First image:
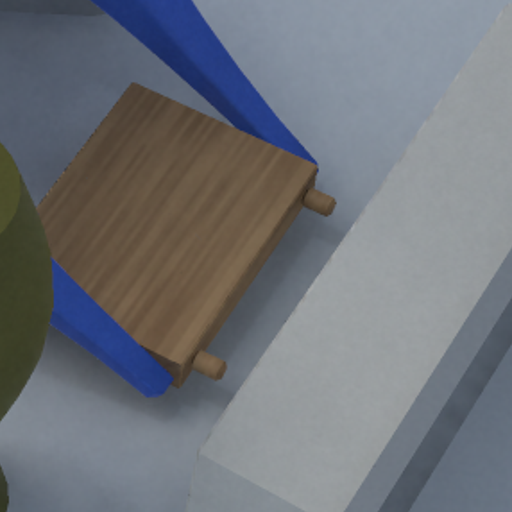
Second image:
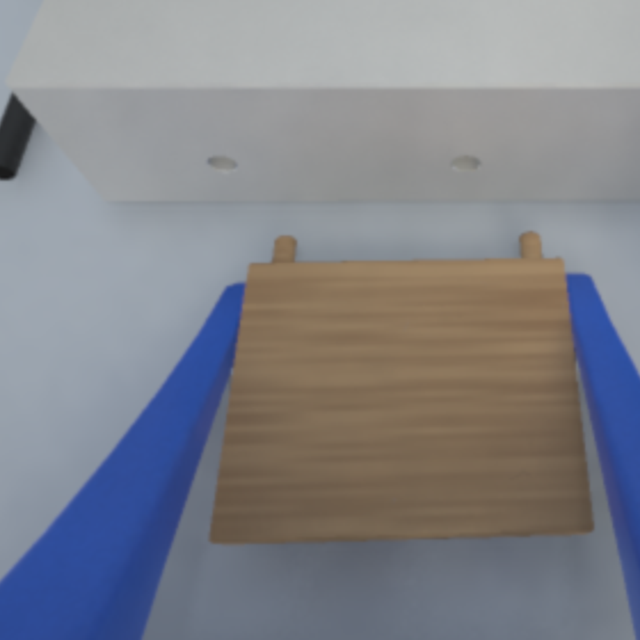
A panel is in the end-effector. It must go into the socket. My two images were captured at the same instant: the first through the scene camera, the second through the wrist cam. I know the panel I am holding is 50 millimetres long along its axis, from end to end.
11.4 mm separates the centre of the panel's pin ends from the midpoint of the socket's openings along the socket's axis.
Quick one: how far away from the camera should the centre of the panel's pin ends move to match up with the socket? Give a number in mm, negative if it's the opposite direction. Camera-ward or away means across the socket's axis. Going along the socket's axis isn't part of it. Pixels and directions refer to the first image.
0.8
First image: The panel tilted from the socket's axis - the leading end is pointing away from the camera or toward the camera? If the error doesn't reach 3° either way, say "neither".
neither
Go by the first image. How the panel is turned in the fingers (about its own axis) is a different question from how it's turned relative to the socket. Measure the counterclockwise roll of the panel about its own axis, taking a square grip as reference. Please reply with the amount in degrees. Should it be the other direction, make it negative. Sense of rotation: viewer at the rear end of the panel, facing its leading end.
-2
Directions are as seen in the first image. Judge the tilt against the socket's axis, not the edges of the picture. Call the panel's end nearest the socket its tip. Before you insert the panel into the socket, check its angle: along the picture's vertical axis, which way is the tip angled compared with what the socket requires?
Up
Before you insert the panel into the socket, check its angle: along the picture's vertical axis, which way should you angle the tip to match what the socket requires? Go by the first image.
Down
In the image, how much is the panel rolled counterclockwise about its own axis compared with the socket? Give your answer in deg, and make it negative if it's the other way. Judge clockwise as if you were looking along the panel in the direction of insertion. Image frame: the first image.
-1
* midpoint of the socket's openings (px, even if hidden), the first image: (365, 249)
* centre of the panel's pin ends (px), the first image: (279, 288)
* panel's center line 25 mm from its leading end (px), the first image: (169, 236)
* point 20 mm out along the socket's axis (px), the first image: (276, 204)
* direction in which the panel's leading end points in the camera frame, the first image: [0.86, 0.43, -0.29]
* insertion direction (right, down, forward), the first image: [0.85, 0.46, -0.26]
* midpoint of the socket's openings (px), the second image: (344, 164)
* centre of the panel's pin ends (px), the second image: (408, 236)
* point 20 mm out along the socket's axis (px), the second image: (334, 260)
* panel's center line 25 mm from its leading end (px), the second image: (406, 370)
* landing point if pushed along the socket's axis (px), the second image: (410, 184)
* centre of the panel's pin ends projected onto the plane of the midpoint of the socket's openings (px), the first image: (330, 315)
